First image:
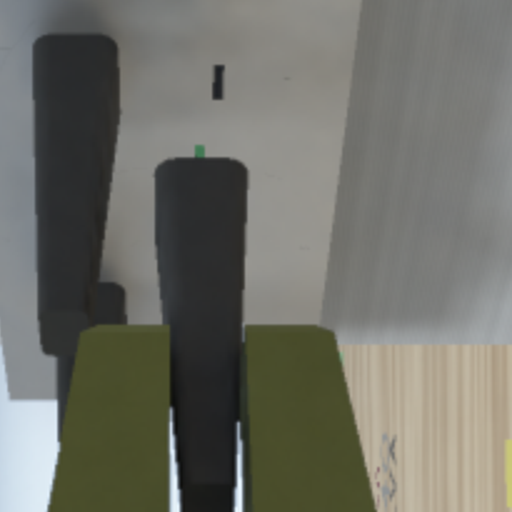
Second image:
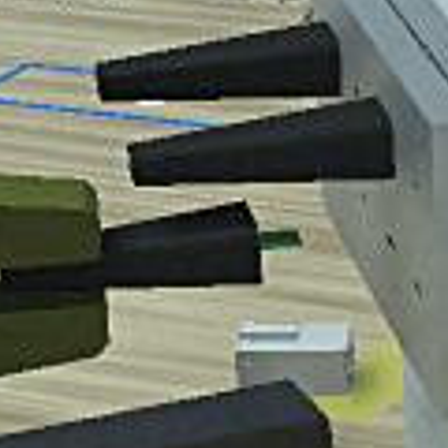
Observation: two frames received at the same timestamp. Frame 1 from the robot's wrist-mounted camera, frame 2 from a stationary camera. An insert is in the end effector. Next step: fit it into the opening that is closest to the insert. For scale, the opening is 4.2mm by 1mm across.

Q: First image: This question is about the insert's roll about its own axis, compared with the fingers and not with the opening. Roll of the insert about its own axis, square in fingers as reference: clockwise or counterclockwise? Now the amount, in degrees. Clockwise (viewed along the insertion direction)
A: 0°

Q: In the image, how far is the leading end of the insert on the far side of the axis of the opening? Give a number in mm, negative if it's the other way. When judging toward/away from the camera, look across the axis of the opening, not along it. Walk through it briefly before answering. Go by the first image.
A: The first image: tip at (199, 161), opening at (218, 82)
The second image: tip at (299, 237), opening at (389, 240)
Let g be the gap along the axis, d the offset away from the first image's camera, and s the offset to the right in the first image
s ≈ -1.9 mm
In the first image it looks 6.6 mm out along the axis: 0.64 g + 0.77 d + 0.01 s = 6.6
In the second image it looks 10.7 mm out along the axis: 0.98 g + 0.17 d + 0.05 s = 10.7
Solving: g = 11.1 mm, d = -0.7 mm
So: -0.7

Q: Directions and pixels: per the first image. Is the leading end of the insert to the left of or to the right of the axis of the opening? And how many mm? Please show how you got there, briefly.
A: Tip at (199, 161), opening at (218, 82)
Gap along the axis ≈ 11.0 mm
Pushed straight in, it lands at (197, 78)
Its miss has a component of 21.0 px left
Scale that way ≈ 10.93 px/mm
Offset = 21.0 / 10.93 = 1.9 mm
So: left, 1.9 mm
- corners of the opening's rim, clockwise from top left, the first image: (213, 64), (224, 64), (222, 100), (212, 100)
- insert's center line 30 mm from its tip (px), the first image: (206, 442)
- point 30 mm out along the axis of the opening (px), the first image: (228, 332)
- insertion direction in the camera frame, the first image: [-0.01, -0.78, 0.62]
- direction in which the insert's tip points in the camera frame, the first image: [-0.01, -0.78, 0.62]
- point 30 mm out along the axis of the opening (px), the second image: (141, 269)
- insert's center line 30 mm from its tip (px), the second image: (47, 265)
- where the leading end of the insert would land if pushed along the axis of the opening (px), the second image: (390, 226)

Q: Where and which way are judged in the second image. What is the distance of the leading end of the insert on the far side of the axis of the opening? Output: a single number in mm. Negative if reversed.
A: -1.2
